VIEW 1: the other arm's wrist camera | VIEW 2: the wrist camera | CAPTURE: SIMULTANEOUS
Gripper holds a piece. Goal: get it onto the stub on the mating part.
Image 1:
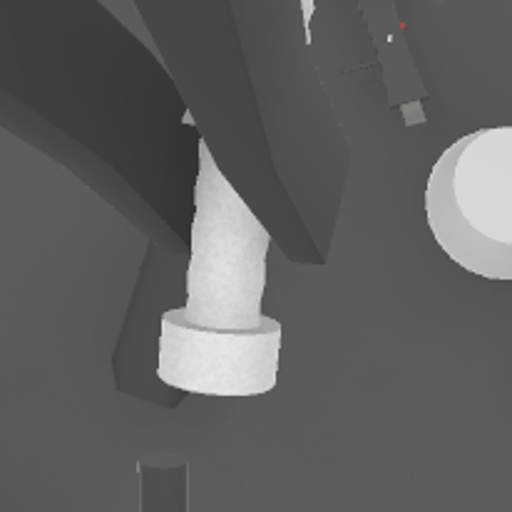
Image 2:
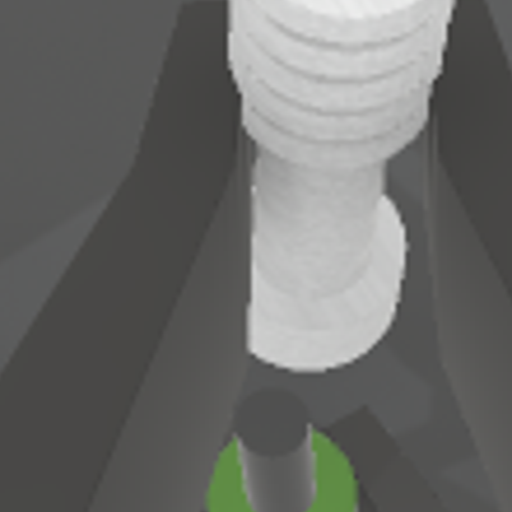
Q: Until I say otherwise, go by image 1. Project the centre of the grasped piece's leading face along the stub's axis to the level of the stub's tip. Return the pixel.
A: [215, 447]

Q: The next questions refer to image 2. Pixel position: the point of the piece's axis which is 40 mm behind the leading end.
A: [337, 31]

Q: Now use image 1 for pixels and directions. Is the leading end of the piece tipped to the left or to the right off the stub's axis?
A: left

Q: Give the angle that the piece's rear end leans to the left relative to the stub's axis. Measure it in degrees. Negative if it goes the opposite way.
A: -4

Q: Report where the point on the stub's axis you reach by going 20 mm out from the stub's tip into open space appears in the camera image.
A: [163, 310]

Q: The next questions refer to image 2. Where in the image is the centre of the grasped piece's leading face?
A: [305, 287]

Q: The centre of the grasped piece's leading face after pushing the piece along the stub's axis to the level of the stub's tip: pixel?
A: [309, 335]

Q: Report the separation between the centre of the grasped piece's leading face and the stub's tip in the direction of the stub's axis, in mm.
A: 9.6 mm

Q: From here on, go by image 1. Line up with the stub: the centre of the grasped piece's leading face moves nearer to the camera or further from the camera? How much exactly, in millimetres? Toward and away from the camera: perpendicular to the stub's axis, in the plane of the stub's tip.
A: nearer, 5.8 mm

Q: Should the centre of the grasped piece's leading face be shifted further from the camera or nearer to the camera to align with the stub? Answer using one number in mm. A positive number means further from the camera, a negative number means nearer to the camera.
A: -5.8

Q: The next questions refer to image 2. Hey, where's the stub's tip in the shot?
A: [272, 422]

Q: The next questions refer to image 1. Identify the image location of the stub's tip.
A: [163, 460]

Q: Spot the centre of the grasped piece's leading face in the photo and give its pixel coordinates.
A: [216, 379]

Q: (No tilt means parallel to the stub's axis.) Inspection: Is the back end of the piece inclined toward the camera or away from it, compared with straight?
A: The back end is inclined 2° toward the camera.

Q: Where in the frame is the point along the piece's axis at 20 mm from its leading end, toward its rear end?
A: [230, 232]

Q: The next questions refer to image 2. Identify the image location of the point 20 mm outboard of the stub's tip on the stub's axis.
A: [261, 325]

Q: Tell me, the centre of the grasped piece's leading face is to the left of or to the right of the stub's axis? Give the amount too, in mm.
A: right, 3.9 mm

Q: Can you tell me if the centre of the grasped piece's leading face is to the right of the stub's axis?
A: yes
